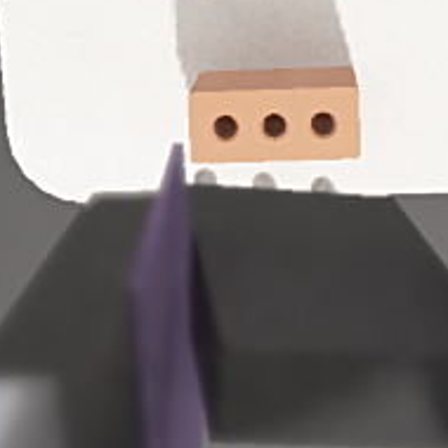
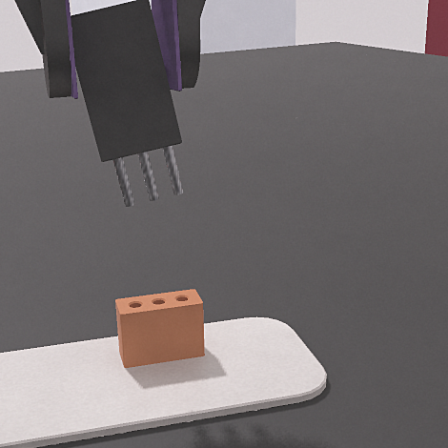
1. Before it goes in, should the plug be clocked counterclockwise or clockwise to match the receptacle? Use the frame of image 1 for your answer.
counterclockwise
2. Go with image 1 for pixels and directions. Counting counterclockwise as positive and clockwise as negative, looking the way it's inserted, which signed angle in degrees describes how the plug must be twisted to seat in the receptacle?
8.9°
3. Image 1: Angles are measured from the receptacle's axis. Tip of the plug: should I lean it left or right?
Right.
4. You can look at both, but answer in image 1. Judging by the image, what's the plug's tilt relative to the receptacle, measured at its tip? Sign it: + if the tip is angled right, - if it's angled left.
-10.4°
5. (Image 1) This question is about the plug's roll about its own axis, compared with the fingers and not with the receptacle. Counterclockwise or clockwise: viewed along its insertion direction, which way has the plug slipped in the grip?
It has slipped clockwise in the grip.
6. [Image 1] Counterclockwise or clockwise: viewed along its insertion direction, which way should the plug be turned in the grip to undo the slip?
It should be turned counterclockwise in the grip.
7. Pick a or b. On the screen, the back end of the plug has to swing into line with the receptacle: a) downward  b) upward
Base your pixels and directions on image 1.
b
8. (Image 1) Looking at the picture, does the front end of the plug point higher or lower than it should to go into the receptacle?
higher
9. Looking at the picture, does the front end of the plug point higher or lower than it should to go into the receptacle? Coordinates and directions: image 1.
higher
